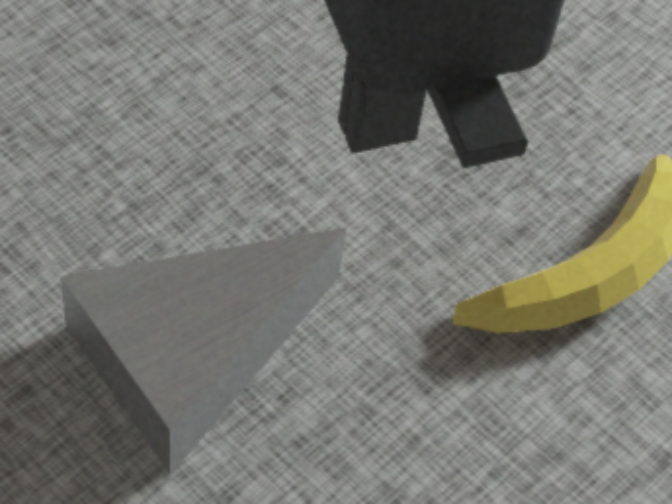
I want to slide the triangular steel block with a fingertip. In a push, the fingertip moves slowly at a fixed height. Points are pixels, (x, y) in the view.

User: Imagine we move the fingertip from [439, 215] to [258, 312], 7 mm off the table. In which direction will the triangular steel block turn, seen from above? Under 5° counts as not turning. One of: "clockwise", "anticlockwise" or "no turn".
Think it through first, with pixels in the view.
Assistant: In the view, it goes mostly left.
The center of mass is at [193, 333]. Projected to the push's height, it's at [193, 348].
The push's line passes through the center of mass.
Pushing left, through the center of mass, slides it with almost no turn.
Answer: no turn
